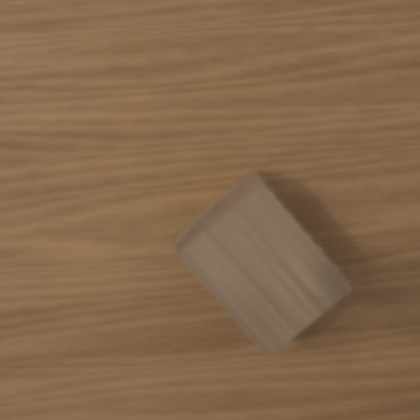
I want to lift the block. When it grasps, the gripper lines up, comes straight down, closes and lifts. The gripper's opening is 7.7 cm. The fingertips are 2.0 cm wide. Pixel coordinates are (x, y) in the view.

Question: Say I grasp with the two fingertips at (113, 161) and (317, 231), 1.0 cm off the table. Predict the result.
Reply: A finger hits the block on the way in.
